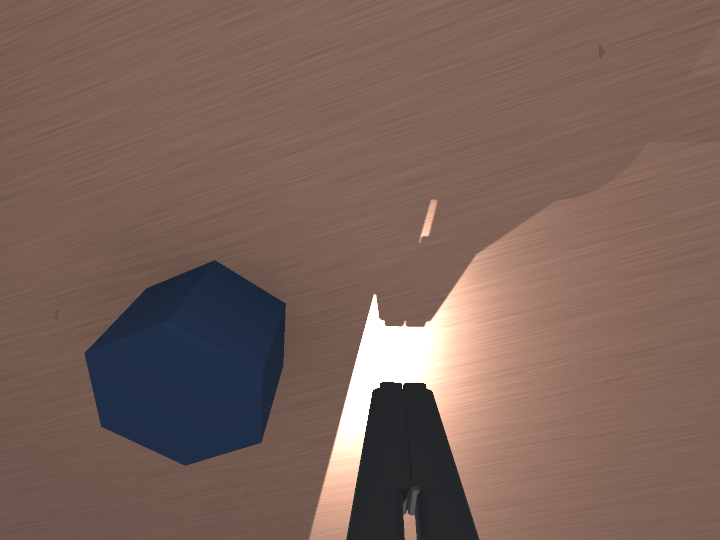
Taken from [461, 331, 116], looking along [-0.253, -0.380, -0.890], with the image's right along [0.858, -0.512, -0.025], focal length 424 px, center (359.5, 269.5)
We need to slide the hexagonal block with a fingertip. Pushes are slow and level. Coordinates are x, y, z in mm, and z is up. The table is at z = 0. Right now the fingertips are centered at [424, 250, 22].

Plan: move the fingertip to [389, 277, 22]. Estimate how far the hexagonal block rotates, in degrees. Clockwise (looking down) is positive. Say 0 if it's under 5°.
0

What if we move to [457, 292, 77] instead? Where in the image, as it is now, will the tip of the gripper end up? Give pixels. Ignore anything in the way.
[506, 388]

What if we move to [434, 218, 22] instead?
[476, 452]

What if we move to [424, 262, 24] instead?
[380, 370]

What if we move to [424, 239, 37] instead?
[423, 460]

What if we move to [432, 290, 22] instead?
[352, 279]
